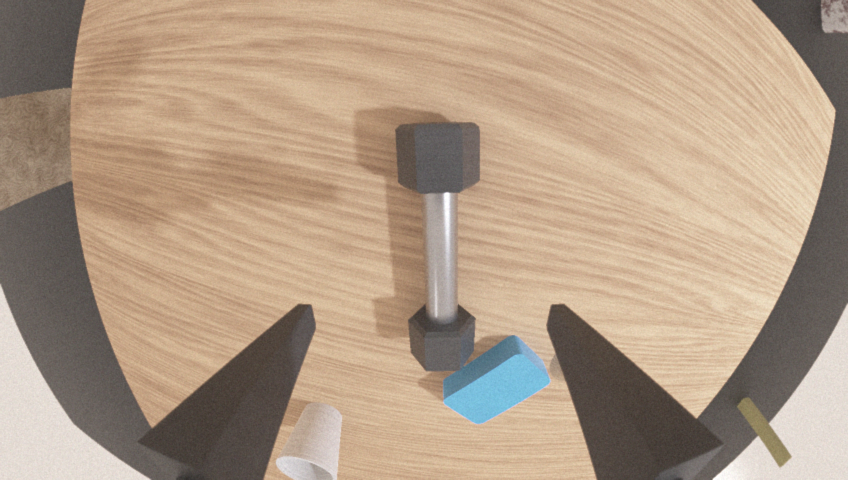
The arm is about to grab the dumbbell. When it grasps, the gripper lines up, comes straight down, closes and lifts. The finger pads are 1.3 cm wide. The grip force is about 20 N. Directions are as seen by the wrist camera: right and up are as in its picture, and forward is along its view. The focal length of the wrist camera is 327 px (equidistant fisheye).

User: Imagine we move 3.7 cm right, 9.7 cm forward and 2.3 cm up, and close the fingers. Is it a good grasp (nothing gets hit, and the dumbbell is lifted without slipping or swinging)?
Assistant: Yes
